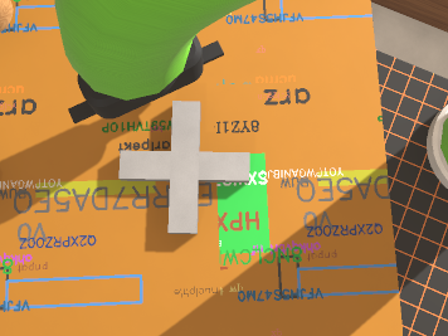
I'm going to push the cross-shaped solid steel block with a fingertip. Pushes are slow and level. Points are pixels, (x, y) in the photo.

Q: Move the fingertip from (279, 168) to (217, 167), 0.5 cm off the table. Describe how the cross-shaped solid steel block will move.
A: It slides along with almost no turn.
